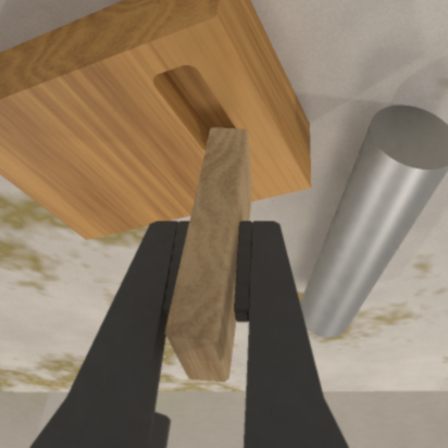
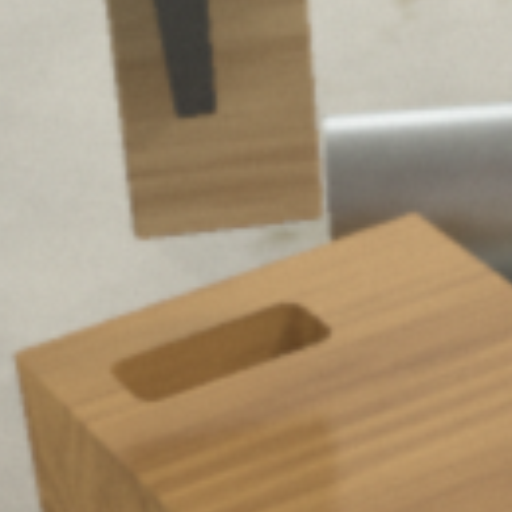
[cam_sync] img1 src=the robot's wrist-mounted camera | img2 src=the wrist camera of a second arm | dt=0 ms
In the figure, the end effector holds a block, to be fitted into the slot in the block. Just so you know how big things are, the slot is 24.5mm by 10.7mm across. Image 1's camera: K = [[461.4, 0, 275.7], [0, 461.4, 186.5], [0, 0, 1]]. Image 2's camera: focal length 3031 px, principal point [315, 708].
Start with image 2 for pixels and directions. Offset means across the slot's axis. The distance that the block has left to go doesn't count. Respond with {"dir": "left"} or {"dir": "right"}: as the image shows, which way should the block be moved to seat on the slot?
{"dir": "left"}
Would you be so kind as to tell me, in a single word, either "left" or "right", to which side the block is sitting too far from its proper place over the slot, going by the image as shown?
right
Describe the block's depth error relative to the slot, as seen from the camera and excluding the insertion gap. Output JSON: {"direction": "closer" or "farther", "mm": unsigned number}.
{"direction": "farther", "mm": 8.3}
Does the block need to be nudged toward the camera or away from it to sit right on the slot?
Toward it
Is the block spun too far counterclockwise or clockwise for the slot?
Clockwise
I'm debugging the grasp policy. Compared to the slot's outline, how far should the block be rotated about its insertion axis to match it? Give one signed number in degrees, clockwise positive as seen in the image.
-23°
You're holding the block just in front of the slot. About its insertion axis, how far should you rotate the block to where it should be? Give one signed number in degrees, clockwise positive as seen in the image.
-23°
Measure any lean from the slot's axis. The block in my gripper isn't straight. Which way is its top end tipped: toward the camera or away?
Toward the camera.
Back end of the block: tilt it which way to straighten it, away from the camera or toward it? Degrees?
Away from the camera, 2°
